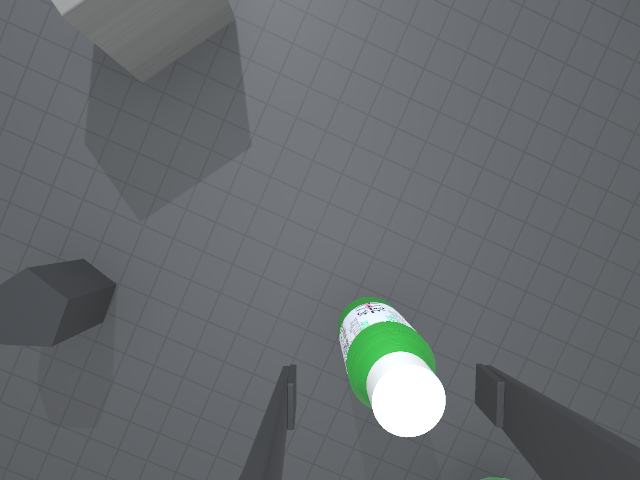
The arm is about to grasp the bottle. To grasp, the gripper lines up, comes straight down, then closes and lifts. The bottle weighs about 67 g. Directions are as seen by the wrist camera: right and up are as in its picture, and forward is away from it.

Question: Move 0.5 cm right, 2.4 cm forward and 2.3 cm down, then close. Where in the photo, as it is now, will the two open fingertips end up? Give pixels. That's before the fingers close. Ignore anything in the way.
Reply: [311, 411] and [460, 410]

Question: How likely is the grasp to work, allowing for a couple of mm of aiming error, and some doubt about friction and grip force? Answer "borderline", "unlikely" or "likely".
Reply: unlikely
